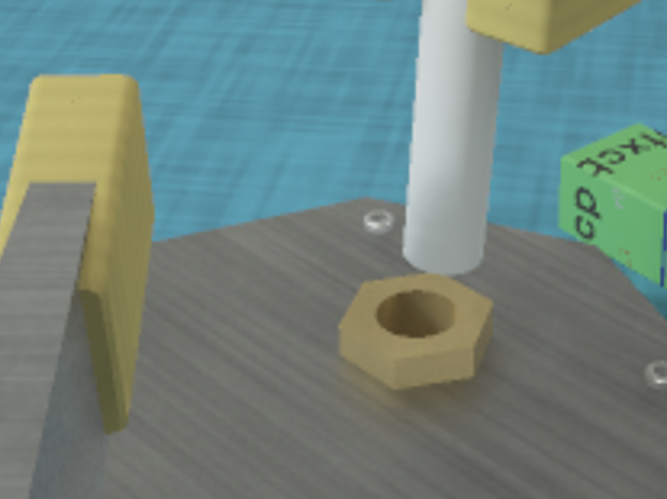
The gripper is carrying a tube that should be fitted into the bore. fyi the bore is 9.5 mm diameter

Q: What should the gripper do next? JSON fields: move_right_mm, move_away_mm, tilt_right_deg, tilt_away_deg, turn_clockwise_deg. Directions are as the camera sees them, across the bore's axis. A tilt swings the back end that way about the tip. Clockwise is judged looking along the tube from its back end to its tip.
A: {"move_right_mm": -3.0, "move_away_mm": 10.1, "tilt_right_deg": -5, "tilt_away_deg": -1, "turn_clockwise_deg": 0}

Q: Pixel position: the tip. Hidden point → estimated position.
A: (442, 253)

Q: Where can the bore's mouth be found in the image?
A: (416, 313)

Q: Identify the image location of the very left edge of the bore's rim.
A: (375, 314)

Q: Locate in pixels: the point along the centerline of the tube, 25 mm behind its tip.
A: (462, 37)

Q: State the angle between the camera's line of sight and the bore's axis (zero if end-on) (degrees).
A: 55°

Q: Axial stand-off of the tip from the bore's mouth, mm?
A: 15 mm

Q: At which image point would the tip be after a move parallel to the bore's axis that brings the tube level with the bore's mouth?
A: (444, 365)

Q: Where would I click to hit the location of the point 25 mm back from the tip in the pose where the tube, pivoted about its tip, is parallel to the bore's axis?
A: (440, 39)
